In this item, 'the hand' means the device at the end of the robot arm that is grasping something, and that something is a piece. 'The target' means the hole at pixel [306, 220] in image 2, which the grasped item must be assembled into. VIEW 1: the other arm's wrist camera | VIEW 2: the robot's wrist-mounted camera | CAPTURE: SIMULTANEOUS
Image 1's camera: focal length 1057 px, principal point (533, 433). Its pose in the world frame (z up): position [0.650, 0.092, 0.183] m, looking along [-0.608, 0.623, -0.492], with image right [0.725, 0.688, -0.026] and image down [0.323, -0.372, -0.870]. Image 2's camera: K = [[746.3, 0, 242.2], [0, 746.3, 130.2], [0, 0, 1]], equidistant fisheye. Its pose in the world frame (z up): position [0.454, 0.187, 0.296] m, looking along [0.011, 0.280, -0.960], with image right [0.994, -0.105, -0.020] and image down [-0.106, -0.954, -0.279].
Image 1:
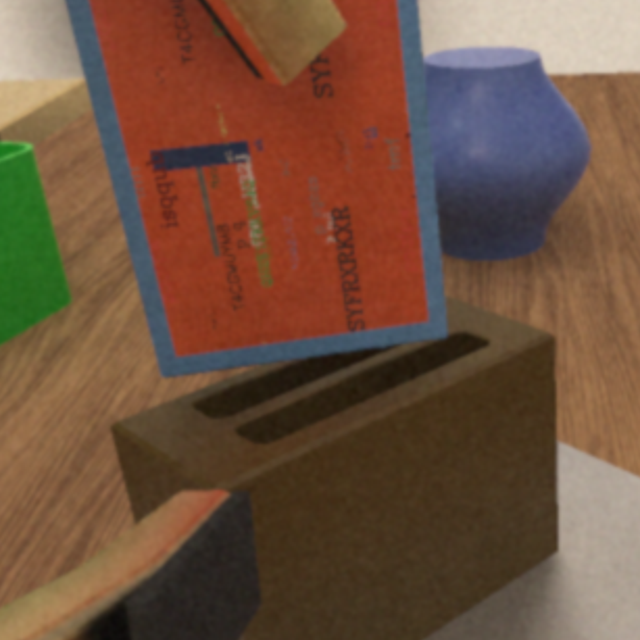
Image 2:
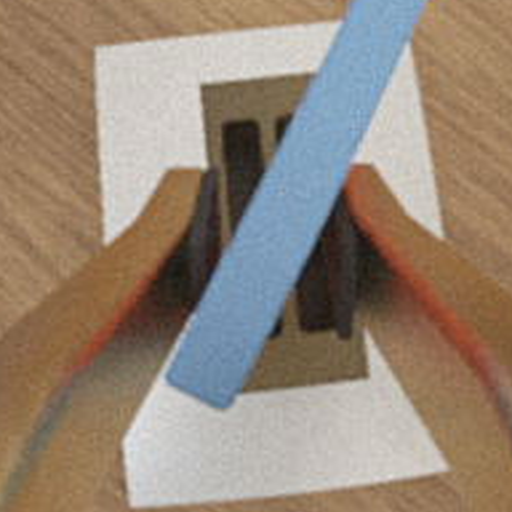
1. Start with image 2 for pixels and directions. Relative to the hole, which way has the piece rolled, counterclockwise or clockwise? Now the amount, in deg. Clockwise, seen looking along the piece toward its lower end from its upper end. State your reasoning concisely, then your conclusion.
Across its lower end, its midline runs from (259, 243) to (281, 254)
Matched to the hole, that would run from (257, 250) to (283, 247)
So it's rolled about 33° clockwise
Final answer: clockwise, 33°

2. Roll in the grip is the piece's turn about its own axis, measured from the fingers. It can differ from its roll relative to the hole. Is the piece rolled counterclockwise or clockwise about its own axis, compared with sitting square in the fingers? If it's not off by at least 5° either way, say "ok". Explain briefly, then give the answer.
Across its lower end, its midline runs from (259, 243) to (281, 254)
Square in the fingers, that would run from (257, 249) to (283, 248)
So it's rolled about 27° clockwise
Final answer: clockwise

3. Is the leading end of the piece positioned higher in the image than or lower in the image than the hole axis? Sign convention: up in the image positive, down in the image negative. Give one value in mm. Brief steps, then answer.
Lower end at (270, 248), hole at (306, 220)
Gap along the axis ≈ 7.1 mm
Pushed straight in, it lands at (270, 251)
Its miss has a component of 30.8 px down in the image
Scale that way ≈ 3.31 px/mm
Offset = 30.8 / 3.31 = 9.3 mm
Final answer: -9.3

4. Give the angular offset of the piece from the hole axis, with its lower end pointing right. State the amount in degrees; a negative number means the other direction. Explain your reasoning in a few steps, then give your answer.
Lower end at (270, 248)
50 mm back along its center line: (280, 229)
If it were straight, that would be at (274, 220)
The difference has a component of 5.7 px right
At about 4.51 px/mm, that's 5.7 / 4.51 = 1.3 mm
Its upper end leans asin(1.3 / 50) = 1° that way, so its lower end points left
Final answer: -1

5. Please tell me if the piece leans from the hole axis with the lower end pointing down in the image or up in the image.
up

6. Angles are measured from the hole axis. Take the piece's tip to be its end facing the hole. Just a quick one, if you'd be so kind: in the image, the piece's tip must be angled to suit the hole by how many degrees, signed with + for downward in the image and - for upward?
+2°

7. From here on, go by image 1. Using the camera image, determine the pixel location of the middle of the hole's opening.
(371, 381)

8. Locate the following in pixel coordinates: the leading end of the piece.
(307, 350)

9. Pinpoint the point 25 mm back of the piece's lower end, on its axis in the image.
(289, 246)

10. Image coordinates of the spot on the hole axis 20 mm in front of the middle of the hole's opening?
(362, 299)

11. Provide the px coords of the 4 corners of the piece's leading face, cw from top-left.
(165, 363), (440, 324), (446, 337), (163, 378)

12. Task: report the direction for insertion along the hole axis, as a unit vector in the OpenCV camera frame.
[0.03, 0.87, 0.49]

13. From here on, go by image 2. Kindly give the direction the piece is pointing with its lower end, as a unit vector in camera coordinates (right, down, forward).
[-0.01, 0.24, 0.97]

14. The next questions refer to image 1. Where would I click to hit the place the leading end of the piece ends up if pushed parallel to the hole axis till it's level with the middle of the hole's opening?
(311, 378)
